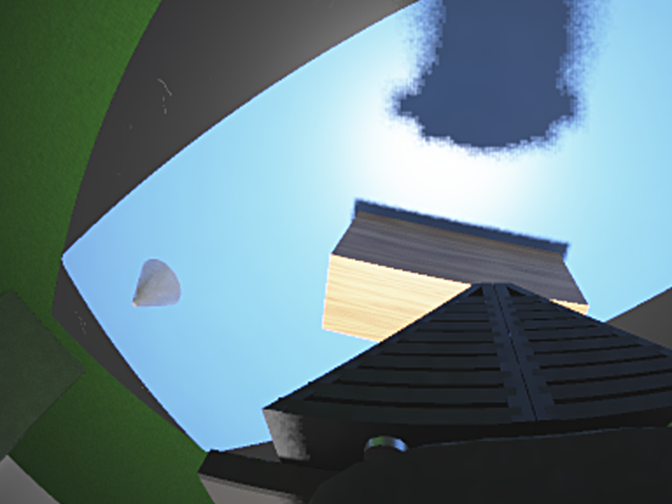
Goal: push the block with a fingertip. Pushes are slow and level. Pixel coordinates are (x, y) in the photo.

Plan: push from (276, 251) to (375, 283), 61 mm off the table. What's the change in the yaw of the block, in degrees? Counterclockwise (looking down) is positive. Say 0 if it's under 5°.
0
